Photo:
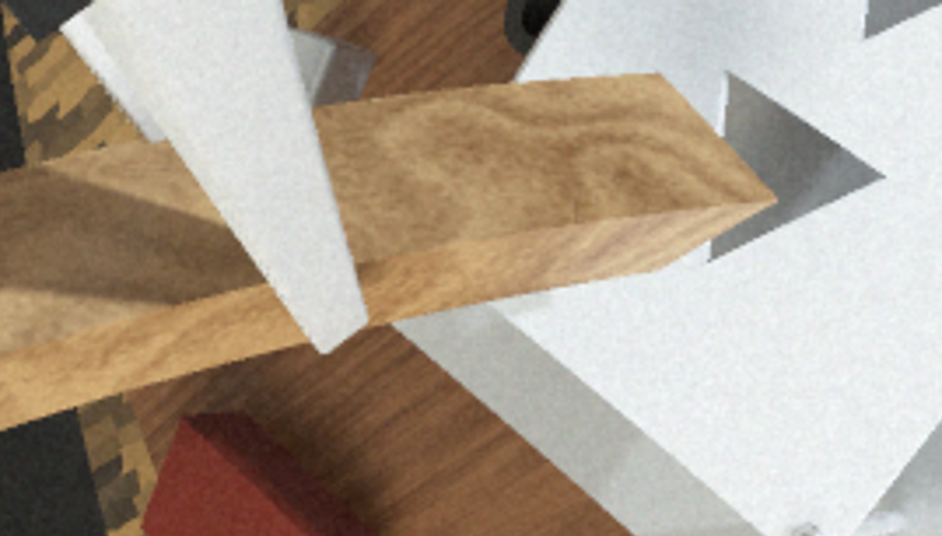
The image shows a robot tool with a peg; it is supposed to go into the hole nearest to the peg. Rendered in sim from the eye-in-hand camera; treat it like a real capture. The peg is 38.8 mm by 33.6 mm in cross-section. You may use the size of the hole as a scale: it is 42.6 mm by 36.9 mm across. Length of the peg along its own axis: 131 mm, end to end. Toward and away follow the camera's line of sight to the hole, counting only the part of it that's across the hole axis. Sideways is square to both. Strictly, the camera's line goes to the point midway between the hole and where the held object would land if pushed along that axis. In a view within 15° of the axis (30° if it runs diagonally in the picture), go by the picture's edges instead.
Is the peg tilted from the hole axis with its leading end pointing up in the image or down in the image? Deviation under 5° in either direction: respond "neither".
up
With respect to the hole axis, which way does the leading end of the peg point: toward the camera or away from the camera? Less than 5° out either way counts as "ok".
toward
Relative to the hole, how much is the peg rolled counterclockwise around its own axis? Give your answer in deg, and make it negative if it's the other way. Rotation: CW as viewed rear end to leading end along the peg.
-7
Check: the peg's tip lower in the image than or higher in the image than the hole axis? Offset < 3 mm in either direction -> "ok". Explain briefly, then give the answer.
Leading end at (700, 180), hole at (768, 168)
Gap along the axis ≈ 27.4 mm
Pushed straight in, it lands at (763, 202)
Its miss has a component of 33.3 px down in the image
Scale that way ≈ 4.88 px/mm
Offset = 33.3 / 4.88 = 6.8 mm
So: lower
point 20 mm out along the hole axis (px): (724, 150)
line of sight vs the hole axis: 26°
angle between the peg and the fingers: 63°
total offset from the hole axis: 7.1 mm
